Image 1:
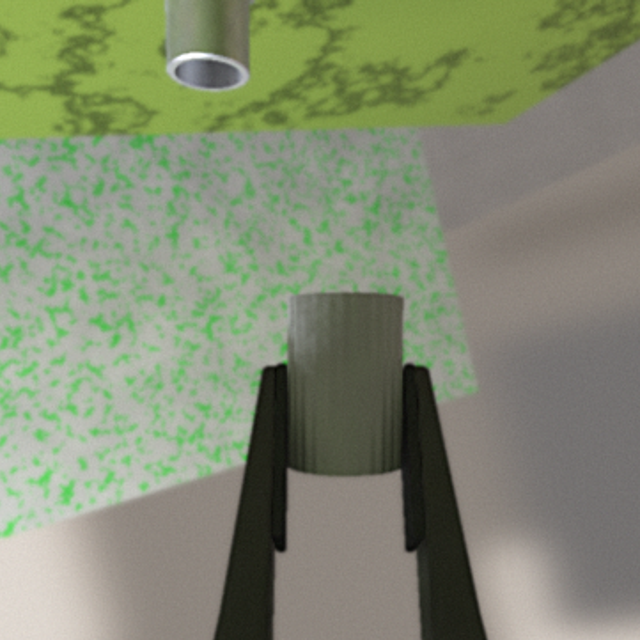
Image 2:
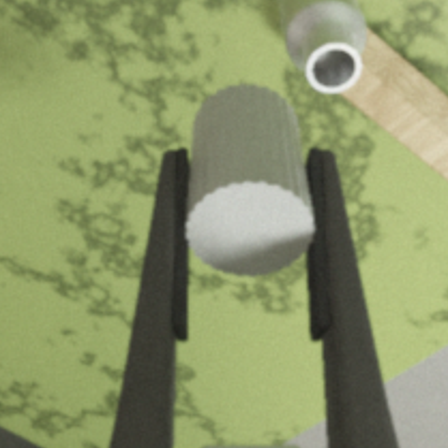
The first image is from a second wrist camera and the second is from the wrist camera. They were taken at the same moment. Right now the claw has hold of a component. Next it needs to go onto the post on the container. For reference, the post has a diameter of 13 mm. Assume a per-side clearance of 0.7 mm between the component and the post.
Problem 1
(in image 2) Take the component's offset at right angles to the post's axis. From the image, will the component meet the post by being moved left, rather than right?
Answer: No

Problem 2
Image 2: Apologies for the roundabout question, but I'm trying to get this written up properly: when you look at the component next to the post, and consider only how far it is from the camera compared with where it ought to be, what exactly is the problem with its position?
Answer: It's too close to the camera

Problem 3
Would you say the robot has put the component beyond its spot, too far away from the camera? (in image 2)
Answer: No

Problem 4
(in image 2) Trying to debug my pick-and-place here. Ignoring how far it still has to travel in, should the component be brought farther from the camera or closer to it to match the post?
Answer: Farther
